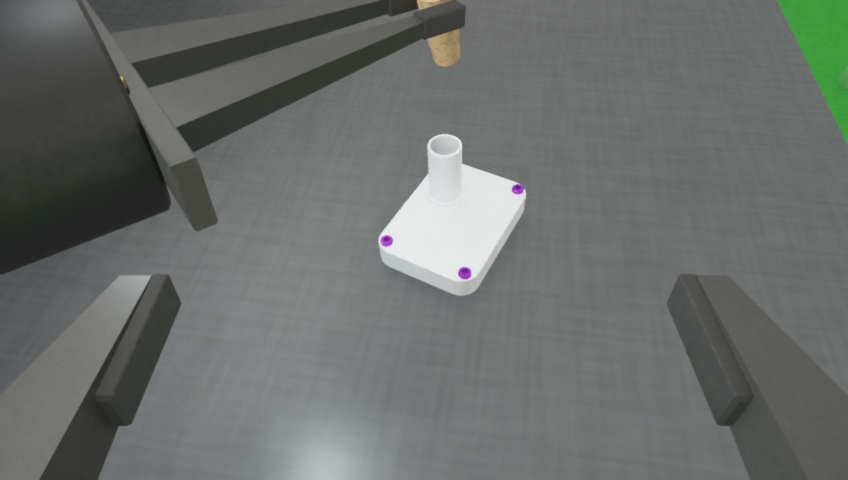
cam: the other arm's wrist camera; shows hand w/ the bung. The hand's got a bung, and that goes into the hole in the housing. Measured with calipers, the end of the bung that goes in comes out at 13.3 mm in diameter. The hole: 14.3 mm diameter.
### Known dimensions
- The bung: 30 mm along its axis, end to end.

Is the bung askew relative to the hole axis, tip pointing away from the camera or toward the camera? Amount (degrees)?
Away, 7°
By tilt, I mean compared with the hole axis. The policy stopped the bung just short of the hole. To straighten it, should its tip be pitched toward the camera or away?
Its tip should be pitched toward the camera.
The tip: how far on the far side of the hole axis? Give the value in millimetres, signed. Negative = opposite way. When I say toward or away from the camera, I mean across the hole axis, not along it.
-10.8
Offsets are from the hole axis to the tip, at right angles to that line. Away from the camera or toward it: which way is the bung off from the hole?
toward
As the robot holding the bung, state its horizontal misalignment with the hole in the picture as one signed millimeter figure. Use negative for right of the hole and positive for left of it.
-1.6 mm
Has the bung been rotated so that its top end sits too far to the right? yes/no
no
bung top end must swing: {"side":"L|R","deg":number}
{"side":"R","deg":8}
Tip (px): (447, 57)
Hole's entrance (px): (444, 145)
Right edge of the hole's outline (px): (459, 144)
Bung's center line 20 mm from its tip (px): (439, 13)
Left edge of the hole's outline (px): (430, 145)
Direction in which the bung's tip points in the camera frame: [0.18, 0.54, 0.82]
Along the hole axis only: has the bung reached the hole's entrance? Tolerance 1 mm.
No
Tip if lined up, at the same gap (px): (443, 43)
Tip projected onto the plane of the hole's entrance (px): (448, 160)
